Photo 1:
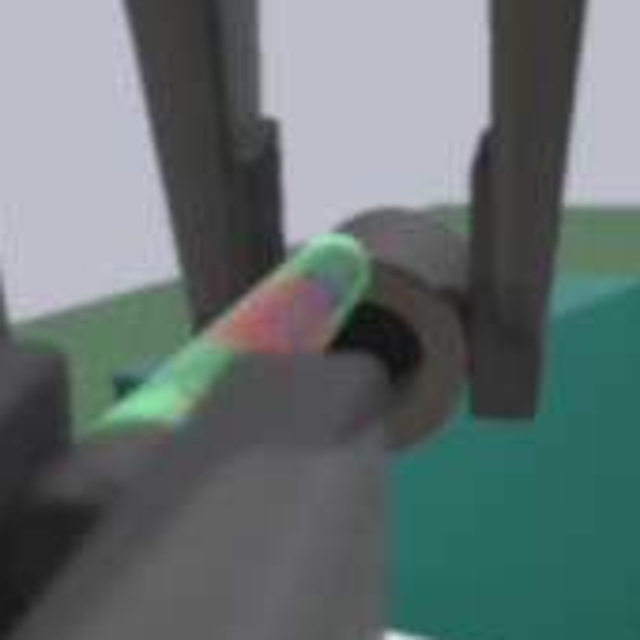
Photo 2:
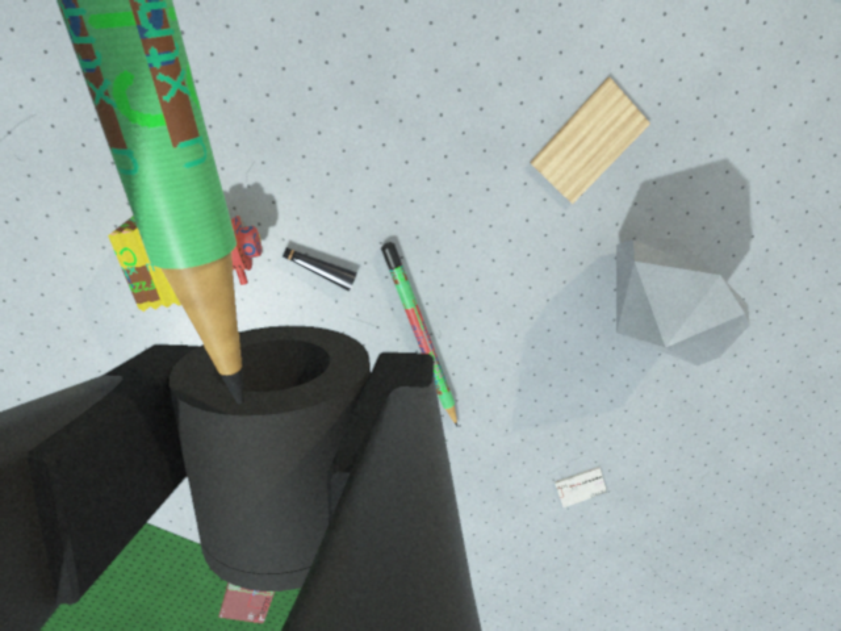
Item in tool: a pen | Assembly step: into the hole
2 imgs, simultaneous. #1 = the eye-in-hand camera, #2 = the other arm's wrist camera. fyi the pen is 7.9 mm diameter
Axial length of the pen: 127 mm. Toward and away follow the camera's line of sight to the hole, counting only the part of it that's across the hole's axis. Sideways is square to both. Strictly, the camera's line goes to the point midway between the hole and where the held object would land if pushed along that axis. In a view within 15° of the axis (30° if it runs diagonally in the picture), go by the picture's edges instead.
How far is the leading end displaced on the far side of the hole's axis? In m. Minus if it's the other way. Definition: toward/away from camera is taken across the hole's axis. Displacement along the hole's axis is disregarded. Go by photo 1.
-0.0126
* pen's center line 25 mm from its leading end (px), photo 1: (327, 277)
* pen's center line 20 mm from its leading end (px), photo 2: (189, 235)
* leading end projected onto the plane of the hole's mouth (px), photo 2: (243, 424)
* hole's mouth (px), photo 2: (273, 363)
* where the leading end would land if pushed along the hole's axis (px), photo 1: (354, 245)
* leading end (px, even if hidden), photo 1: (350, 251)
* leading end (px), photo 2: (240, 401)
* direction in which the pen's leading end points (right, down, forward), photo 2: [0.06, 0.85, 0.53]
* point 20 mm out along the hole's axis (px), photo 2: (257, 220)
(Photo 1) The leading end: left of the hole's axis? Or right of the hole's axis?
left
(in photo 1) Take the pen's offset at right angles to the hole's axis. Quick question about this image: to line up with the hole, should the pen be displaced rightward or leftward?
It should be displaced rightward.
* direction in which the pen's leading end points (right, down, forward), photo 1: [-0.03, -0.12, 0.99]
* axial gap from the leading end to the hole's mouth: 0.0030 m
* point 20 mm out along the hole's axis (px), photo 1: (336, 414)
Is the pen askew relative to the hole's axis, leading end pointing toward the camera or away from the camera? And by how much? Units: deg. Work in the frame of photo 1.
9° away
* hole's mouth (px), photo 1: (364, 359)
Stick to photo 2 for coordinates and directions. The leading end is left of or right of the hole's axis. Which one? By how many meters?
0.0044 m left
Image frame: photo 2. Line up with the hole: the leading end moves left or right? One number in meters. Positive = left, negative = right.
-0.0044
